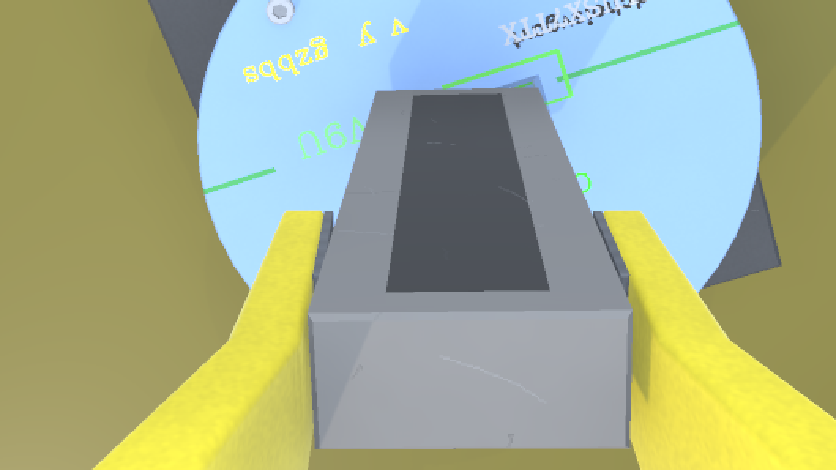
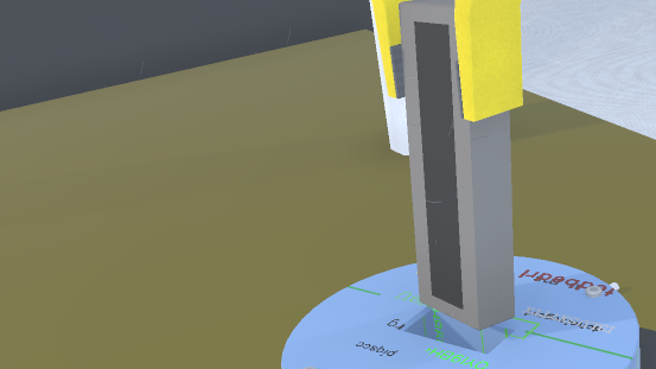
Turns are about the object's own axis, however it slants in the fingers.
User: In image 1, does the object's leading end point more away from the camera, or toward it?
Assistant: away
